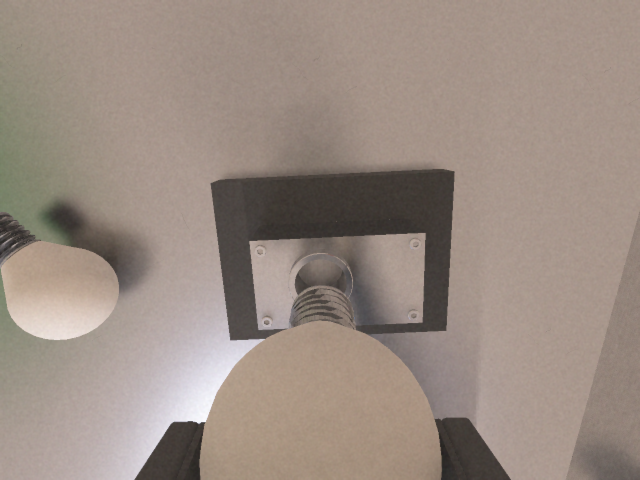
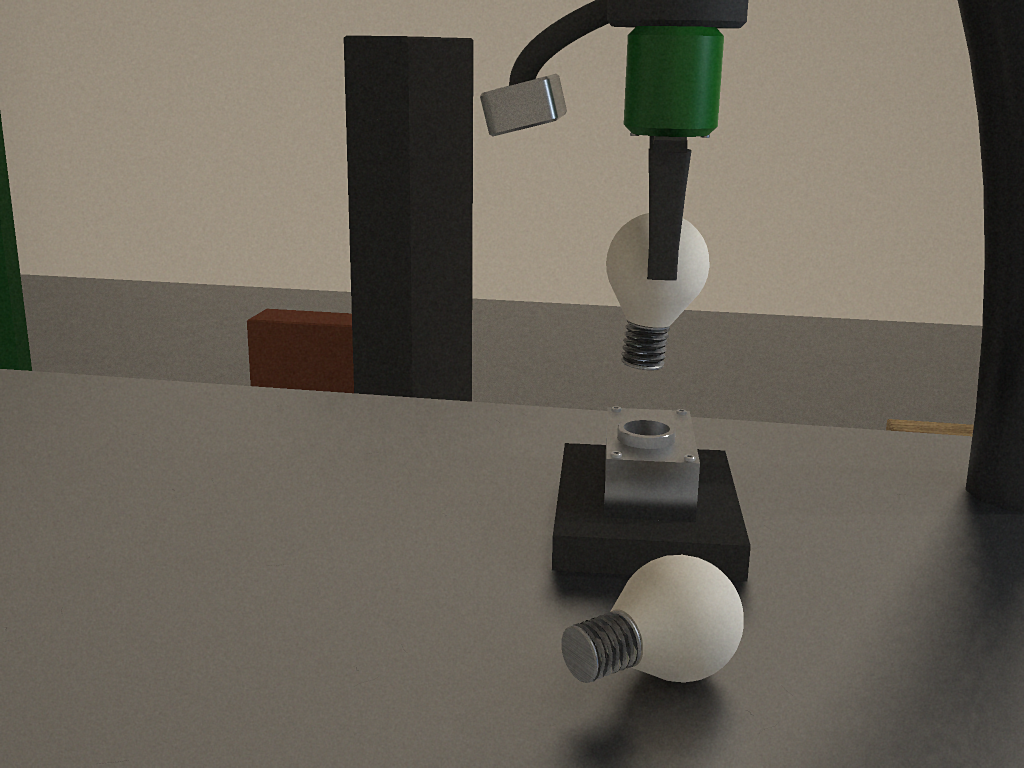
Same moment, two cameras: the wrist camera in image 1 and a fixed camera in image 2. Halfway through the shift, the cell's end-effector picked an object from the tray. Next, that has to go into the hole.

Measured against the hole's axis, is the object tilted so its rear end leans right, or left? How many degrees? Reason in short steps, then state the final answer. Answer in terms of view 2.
Leading end at (642, 363)
30 mm back along its center line: (649, 314)
If it were straight, that would be at (644, 313)
The difference has a component of 4.9 px right
At about 1.76 px/mm, that's 4.9 / 1.76 = 2.8 mm
Its rear end leans asin(2.8 / 30) = 5° that way, so its leading end points left
Final answer: 5 deg right
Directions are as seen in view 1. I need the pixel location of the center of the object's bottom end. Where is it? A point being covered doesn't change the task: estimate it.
(322, 311)
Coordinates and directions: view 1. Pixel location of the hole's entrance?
(320, 284)
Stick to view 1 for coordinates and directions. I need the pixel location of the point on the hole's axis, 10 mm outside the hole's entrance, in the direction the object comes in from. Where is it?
(320, 292)
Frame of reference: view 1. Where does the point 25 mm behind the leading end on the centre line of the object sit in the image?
(321, 351)
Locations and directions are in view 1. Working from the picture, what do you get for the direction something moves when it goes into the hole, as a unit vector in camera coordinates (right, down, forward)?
[0.00, -0.26, 0.97]
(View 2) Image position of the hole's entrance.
(646, 427)
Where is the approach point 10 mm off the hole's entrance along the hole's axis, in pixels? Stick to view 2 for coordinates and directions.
(647, 411)
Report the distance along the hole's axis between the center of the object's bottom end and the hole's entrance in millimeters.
39.2 mm
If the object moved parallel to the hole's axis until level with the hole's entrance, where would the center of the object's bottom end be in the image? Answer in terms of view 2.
(638, 427)
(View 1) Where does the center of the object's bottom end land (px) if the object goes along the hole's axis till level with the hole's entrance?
(320, 275)
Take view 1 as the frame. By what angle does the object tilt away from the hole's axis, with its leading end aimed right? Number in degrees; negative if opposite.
1
